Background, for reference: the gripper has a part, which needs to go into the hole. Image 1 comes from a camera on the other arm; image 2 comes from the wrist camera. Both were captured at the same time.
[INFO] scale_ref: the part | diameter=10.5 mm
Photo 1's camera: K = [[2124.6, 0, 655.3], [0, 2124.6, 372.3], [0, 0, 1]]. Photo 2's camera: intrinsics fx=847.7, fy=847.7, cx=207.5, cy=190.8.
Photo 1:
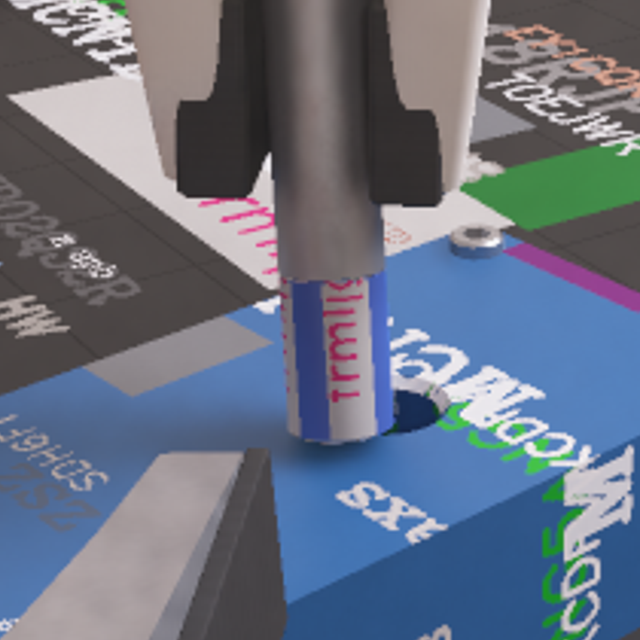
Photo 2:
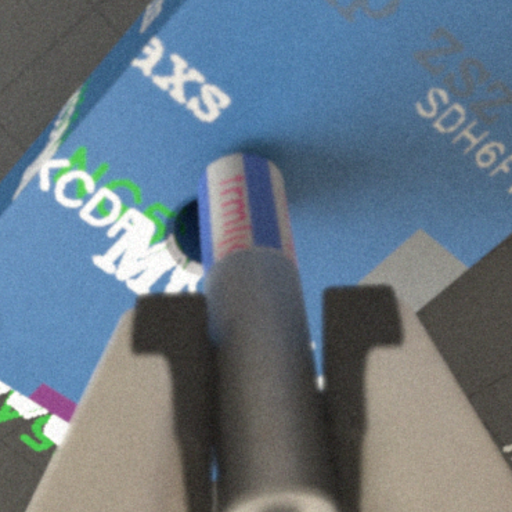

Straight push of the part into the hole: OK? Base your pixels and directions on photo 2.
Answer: No. Swing the part's back end 3° left and 13° to the near side, pivoting on its tip. Move the part 0.0033 m left and 0.0080 m to the far side. Then slide it straight in.
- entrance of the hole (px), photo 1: (386, 404)
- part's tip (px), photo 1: (341, 429)
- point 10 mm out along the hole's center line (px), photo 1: (384, 317)
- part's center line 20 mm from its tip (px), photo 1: (329, 233)
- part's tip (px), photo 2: (240, 185)
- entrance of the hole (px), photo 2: (214, 236)
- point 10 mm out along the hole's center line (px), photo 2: (214, 279)
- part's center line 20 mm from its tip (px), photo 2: (255, 307)
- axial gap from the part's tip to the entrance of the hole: 0.0012 m
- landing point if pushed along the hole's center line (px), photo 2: (240, 180)
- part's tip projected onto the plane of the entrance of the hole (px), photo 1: (342, 440)
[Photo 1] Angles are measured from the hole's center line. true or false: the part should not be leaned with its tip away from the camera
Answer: false
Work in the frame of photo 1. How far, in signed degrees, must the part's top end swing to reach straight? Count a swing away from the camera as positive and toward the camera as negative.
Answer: -13°
